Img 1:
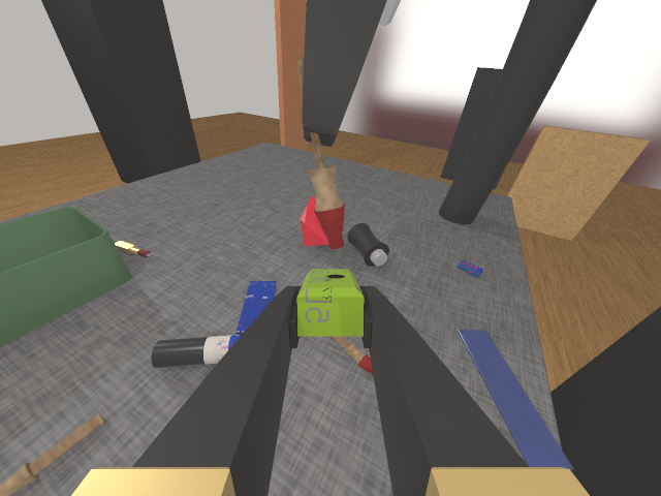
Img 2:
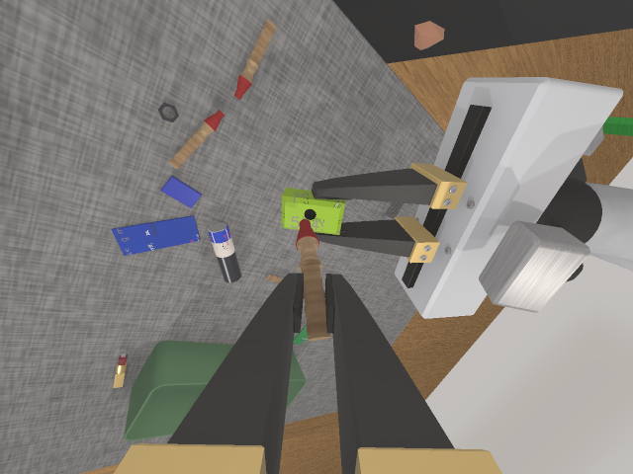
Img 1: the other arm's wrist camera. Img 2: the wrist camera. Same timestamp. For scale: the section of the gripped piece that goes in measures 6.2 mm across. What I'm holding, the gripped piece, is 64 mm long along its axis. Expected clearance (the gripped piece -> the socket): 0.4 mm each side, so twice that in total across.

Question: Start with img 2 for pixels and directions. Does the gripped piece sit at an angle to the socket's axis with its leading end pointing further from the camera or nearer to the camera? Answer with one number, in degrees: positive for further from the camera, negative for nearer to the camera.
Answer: -10.0

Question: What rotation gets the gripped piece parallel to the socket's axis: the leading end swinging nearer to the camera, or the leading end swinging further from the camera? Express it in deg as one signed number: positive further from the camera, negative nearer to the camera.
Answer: 10.0

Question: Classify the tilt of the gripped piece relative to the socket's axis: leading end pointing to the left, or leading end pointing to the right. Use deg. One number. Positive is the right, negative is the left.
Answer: -13.4

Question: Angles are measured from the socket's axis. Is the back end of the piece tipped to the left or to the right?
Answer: right

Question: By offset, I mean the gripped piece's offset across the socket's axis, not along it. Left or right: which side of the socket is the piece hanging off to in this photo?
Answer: left

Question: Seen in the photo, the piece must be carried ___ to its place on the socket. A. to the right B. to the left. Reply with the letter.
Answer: A
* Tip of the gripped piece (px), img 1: (336, 246)
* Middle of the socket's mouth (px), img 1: (335, 276)
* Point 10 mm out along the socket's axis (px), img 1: (335, 252)
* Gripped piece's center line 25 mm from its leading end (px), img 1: (324, 185)
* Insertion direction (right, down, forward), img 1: [0.00, 0.99, 0.11]
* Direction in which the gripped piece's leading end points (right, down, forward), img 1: [0.19, 0.93, 0.32]
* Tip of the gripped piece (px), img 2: (304, 223)
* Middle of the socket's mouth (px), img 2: (310, 214)
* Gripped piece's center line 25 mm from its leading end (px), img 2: (309, 257)
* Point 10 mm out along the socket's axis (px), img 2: (308, 222)
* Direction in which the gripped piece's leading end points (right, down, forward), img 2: [-0.12, -0.70, 0.71]
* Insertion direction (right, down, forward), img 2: [0.07, -0.53, 0.84]
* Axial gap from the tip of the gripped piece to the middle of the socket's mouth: 12.0 mm
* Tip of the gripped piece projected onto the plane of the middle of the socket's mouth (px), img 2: (307, 213)
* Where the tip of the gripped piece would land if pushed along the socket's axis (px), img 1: (336, 275)

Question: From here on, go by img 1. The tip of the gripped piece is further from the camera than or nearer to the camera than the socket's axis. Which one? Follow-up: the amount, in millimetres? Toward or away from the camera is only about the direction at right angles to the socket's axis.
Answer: 1.9 mm further

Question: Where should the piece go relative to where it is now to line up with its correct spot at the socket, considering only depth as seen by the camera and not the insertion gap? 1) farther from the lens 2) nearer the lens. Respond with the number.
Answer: 2
